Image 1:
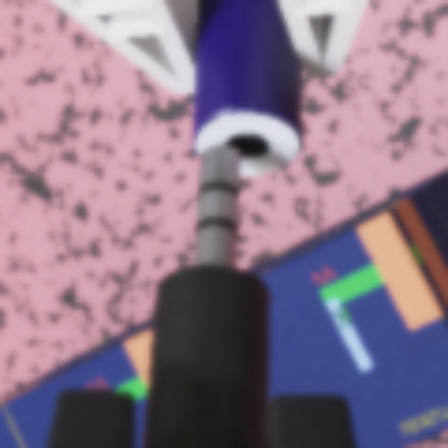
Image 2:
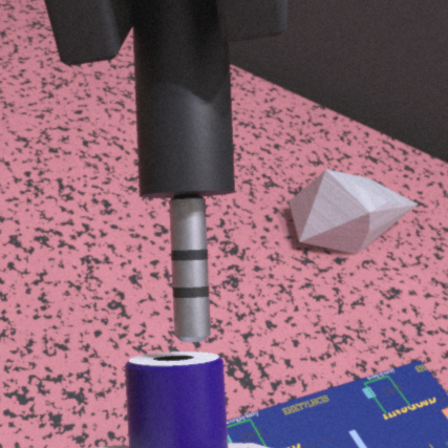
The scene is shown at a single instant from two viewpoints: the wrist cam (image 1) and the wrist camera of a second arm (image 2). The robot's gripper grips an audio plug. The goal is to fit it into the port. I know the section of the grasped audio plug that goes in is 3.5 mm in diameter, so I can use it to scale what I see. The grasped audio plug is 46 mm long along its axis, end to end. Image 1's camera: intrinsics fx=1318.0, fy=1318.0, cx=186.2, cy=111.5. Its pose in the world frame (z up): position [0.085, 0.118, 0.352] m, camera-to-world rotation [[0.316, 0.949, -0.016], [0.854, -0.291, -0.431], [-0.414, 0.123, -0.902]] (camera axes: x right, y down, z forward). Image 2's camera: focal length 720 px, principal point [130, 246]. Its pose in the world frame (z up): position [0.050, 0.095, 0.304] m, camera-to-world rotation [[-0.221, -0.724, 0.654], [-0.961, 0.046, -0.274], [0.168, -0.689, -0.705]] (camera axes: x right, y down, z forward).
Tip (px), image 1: [220, 152]
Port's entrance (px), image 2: [173, 358]
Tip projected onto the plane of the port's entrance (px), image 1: [221, 134]
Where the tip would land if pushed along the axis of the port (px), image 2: [193, 360]
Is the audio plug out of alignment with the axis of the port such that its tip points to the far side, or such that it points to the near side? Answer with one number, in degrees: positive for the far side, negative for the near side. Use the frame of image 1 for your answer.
1
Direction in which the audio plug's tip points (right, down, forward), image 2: [0.04, 1.00, 0.00]
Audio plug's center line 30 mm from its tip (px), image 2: [180, 27]
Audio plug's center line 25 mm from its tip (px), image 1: [206, 425]
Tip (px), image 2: [192, 340]
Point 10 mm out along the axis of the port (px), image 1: [245, 243]
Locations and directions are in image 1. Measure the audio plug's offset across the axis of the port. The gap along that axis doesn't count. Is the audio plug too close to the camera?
Yes.
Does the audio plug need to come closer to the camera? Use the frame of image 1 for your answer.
No.
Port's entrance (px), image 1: [247, 145]
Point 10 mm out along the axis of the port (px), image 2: [168, 257]
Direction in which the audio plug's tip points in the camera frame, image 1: [0.06, -0.78, 0.62]
